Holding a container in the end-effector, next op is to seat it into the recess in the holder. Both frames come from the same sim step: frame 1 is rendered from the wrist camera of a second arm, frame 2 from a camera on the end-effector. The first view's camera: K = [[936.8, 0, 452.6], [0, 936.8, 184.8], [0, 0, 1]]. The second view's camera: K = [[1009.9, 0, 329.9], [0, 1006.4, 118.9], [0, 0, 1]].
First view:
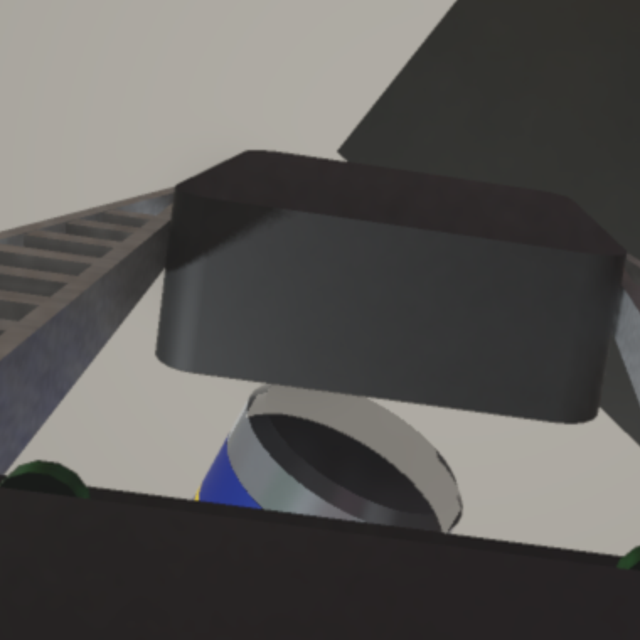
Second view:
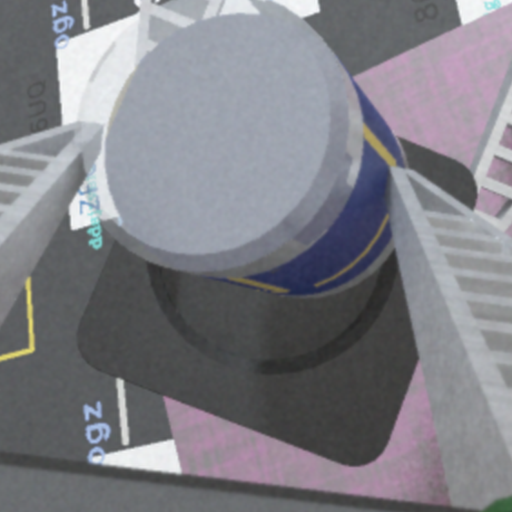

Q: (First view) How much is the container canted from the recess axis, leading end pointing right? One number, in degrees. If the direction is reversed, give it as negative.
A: +20

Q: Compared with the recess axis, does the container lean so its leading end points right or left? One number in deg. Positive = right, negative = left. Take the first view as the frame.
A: +20

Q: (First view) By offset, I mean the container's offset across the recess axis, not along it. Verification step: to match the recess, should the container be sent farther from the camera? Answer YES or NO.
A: YES

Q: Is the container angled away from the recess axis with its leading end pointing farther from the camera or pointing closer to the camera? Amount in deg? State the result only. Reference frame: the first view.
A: Closer, 2°
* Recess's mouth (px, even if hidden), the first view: (368, 334)
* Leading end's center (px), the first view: (363, 441)
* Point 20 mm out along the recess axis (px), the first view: (352, 448)
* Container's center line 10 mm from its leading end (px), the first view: (333, 494)
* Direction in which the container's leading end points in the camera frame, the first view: [0.49, -0.86, -0.13]
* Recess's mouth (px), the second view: (274, 245)
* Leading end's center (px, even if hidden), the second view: (309, 193)
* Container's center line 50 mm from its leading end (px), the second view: (219, 134)
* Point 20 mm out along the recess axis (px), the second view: (281, 243)
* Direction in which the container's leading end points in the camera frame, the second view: [0.23, 0.23, 0.95]
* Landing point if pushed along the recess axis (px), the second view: (303, 198)
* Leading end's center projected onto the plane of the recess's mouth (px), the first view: (376, 355)

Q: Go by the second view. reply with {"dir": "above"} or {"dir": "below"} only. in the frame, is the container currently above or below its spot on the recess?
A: {"dir": "above"}

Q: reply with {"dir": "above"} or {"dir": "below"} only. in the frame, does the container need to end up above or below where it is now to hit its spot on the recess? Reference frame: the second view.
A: {"dir": "below"}
